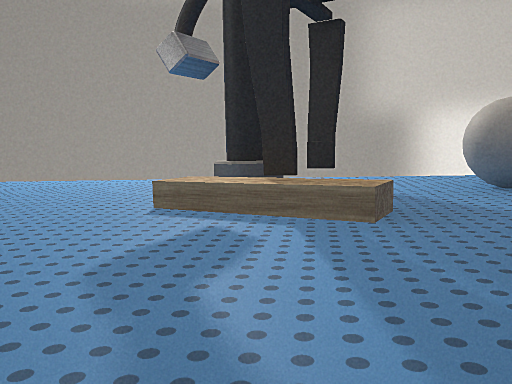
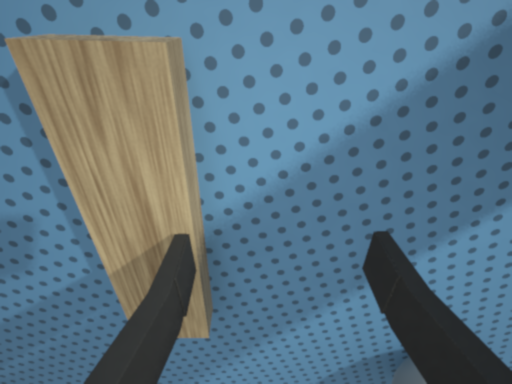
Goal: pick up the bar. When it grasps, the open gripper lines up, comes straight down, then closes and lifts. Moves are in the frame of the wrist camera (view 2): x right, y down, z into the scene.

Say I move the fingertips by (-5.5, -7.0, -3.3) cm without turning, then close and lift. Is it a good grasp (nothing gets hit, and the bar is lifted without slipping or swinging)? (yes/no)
yes

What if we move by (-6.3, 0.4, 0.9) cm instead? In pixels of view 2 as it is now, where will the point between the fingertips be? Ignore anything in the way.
(133, 255)

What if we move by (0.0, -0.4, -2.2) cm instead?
(286, 255)

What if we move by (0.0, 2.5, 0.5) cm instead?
(279, 307)
